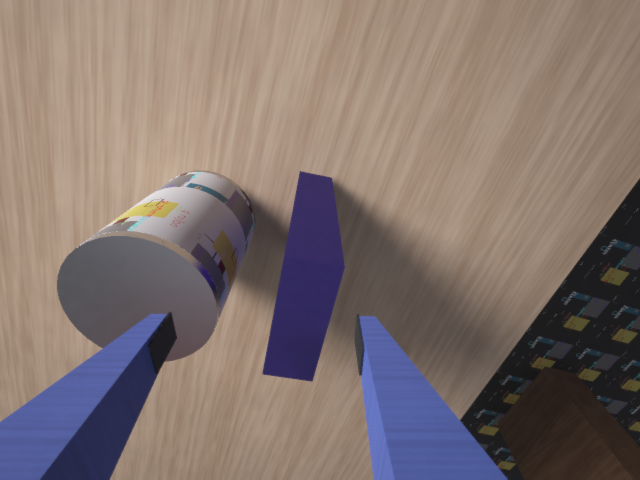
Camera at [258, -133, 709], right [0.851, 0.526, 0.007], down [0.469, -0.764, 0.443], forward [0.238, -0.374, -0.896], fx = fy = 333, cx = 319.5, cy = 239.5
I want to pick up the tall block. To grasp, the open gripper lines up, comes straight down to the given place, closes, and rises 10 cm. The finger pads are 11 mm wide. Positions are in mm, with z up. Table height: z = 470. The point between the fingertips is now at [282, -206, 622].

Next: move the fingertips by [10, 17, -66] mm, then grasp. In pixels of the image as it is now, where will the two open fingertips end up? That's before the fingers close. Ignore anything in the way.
[256, 221] and [377, 223]

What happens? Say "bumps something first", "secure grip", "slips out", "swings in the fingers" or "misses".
secure grip

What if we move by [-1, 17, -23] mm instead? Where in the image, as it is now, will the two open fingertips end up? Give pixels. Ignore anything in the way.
[212, 250] and [372, 253]

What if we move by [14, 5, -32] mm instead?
[239, 279] and [381, 281]

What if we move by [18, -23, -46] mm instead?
[228, 308] and [349, 309]

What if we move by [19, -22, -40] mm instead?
[228, 316] and [353, 317]

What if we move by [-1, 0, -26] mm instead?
[196, 279] and [345, 281]

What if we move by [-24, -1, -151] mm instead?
[222, 171] and [306, 172]

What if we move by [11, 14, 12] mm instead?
[209, 336] and [415, 338]
